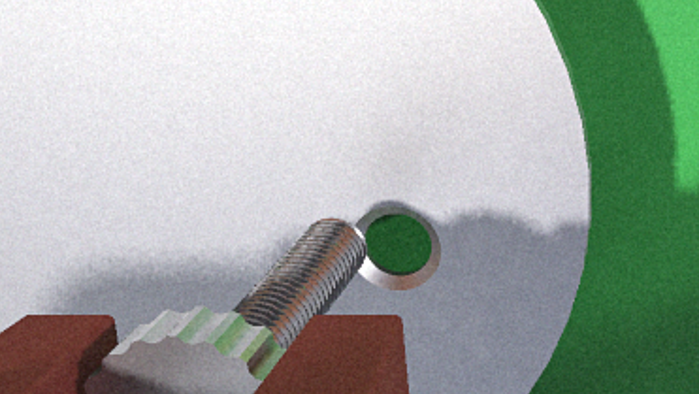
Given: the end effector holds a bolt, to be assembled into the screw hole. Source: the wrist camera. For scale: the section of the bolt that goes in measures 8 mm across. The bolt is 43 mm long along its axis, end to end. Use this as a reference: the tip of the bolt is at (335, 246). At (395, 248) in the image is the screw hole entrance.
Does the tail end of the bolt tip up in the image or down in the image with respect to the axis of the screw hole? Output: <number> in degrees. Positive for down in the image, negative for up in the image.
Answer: 0

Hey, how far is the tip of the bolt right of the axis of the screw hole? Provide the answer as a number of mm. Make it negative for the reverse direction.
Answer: -3.8

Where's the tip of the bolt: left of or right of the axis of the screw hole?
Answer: left

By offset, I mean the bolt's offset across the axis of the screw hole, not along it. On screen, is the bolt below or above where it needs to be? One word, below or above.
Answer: above

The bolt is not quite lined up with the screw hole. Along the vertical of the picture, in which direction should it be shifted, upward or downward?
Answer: Downward
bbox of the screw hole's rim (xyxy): [360, 217, 429, 279]
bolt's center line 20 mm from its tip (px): (274, 319)
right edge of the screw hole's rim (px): (429, 248)
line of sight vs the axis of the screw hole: 27°
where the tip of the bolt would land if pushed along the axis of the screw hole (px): (361, 212)
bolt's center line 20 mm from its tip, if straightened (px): (278, 319)
